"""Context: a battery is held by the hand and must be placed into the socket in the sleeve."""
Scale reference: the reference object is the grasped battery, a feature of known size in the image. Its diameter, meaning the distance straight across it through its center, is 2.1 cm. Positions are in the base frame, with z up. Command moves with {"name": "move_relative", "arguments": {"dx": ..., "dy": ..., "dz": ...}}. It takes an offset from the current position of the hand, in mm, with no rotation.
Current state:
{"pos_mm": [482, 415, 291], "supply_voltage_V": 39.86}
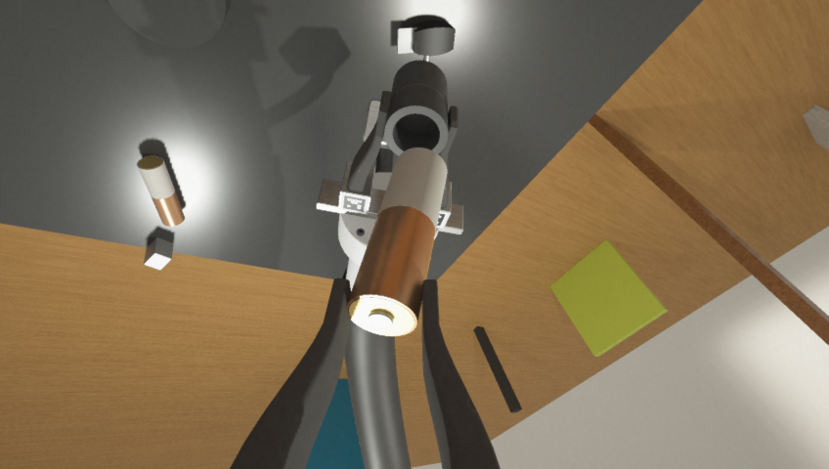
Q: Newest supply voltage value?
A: 39.86 V
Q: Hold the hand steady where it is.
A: {"name": "move_relative", "arguments": {"dx": 0, "dy": 0, "dz": 0}}
